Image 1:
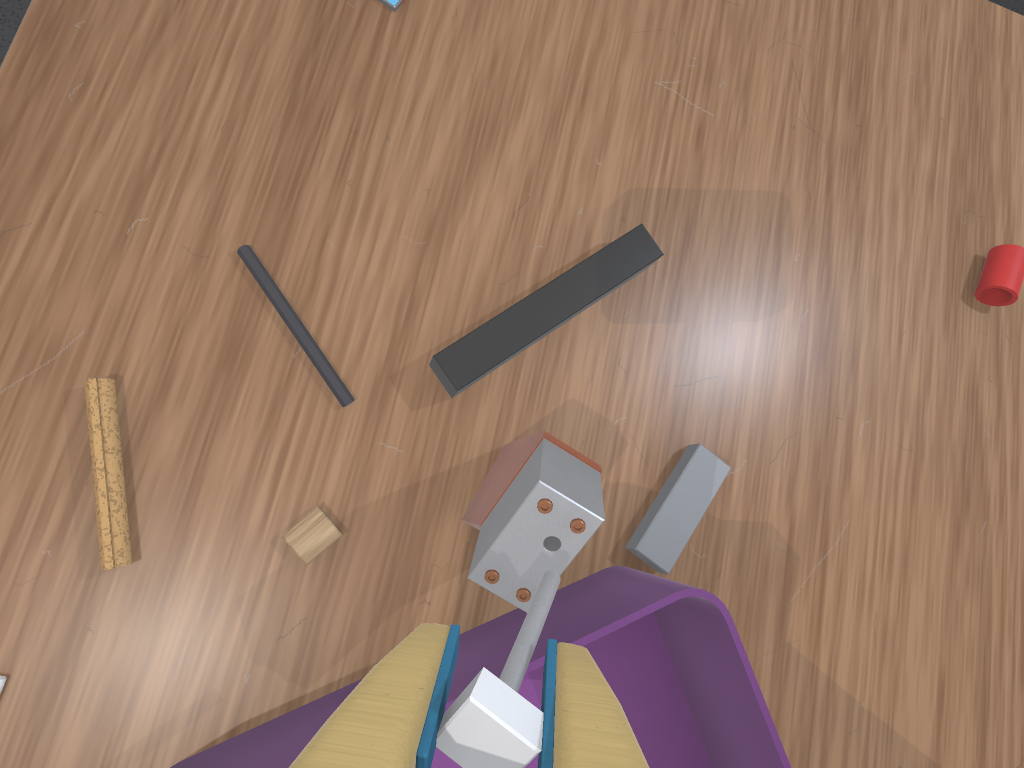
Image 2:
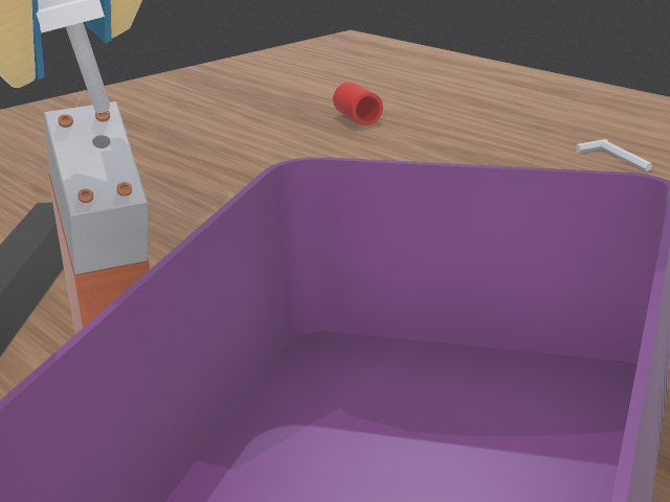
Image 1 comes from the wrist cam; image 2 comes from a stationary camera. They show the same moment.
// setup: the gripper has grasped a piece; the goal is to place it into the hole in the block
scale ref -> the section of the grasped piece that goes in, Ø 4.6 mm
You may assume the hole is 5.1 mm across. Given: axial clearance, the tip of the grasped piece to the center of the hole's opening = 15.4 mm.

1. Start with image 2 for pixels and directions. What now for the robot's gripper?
Tilt the piece's tail end 9.5° right and 7.1° farther from the camera, pivoting on its tip. Move the piece 0.5 mm left. Then push it straight in.
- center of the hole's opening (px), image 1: (552, 544)
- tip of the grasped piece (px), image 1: (552, 578)
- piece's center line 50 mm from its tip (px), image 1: (490, 730)
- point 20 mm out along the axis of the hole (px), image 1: (549, 588)
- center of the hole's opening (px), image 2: (101, 141)
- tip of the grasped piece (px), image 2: (101, 106)
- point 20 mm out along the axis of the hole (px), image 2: (99, 95)
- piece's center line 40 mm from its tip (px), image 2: (71, 16)
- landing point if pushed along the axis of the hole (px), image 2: (103, 141)
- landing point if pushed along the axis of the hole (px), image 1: (553, 545)

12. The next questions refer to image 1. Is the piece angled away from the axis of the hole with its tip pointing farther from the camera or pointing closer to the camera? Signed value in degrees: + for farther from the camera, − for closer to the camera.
0.9
